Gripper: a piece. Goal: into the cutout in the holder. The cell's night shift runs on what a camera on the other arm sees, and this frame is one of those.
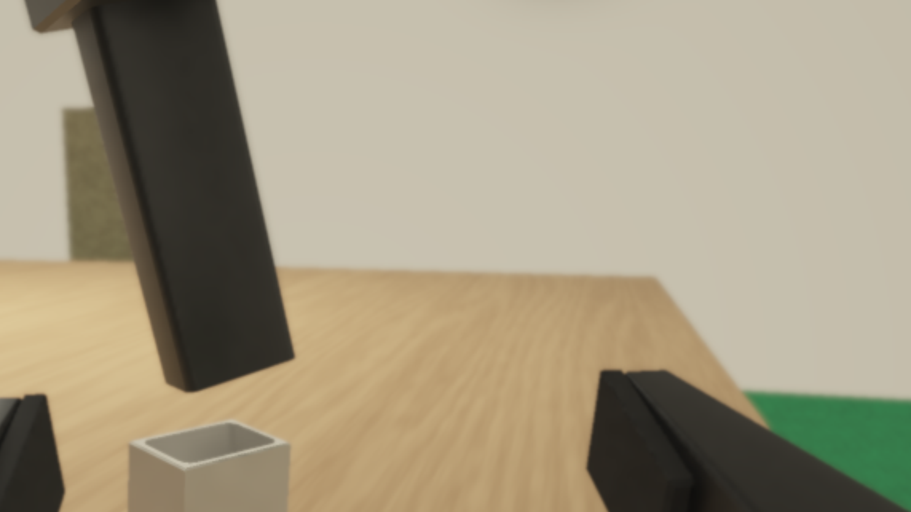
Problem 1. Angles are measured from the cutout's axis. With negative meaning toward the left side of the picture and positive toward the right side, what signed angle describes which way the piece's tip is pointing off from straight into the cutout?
+15.0°
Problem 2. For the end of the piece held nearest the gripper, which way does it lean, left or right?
left
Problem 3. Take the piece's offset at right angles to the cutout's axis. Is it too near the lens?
Yes
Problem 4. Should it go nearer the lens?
No
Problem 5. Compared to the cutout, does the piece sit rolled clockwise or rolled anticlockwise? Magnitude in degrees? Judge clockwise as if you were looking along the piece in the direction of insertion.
15.0 degrees clockwise
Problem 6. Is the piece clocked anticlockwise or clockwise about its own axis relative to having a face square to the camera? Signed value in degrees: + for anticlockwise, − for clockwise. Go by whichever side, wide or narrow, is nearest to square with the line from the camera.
20.1
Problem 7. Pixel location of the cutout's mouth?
(210,441)
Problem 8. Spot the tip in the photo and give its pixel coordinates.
(230,370)
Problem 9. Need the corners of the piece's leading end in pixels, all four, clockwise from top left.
(162,382), (265,348), (299,358), (189,394)
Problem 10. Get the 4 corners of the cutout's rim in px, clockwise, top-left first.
(139,441), (231,421), (280,441), (186,464)
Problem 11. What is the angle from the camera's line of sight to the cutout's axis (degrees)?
70.8
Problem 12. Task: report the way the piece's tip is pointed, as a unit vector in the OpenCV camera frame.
[0.20, 0.94, 0.26]
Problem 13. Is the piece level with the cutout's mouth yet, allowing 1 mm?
No
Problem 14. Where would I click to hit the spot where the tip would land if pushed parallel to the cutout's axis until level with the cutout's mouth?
(227,452)
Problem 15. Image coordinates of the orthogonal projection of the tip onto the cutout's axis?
(213,361)
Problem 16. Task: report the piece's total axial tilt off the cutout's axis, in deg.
15.0
